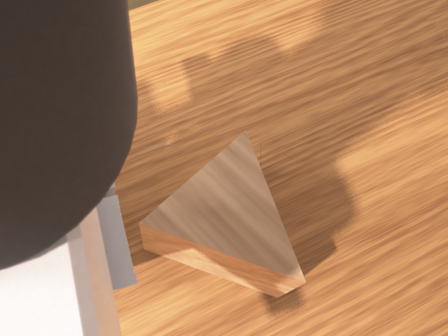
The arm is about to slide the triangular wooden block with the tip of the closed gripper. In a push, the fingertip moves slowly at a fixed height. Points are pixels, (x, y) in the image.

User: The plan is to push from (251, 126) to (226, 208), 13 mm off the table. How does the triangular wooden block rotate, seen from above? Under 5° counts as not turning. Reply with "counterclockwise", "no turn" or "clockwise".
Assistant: counterclockwise
